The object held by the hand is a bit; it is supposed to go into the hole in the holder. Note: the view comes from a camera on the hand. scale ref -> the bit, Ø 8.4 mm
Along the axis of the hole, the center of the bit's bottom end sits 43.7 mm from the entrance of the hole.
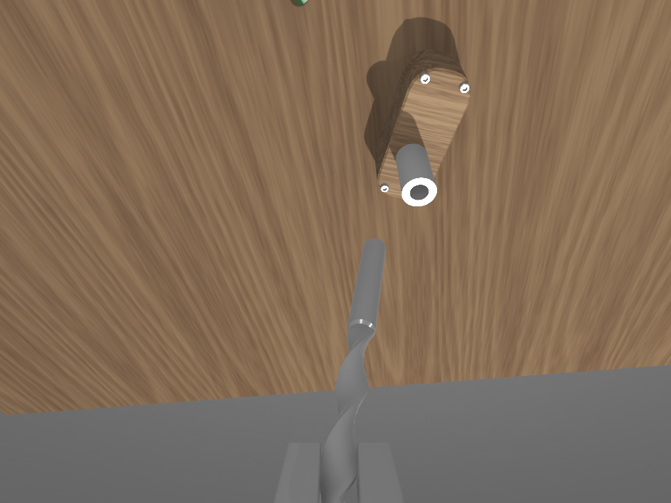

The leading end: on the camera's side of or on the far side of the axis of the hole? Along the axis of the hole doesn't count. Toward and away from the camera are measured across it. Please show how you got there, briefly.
Leading end at [374, 246], hole at [419, 192]
Gap along the axis ≈ 43.7 mm
Pushed straight in, it lands at [368, 179]
Its miss has a component of 21.8 px towards the camera
Scale that way ≈ 1.84 px/mm
Offset = 21.8 / 1.84 = 11.8 mm
Answer: camera's side
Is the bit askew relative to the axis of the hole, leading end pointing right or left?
right
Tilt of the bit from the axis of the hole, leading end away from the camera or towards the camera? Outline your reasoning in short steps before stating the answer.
If it were straight, the bit would be seen about 43° from end-on
It's seen about 33° from end-on
Its rear end leans 43 - 33 = 10° towards the camera, so its leading end points away from the camera
Answer: away
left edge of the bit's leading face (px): [365, 247]
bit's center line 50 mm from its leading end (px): [358, 344]
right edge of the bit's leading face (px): [383, 245]
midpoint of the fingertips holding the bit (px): [338, 456]
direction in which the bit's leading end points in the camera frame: [0.15, -0.56, 0.81]
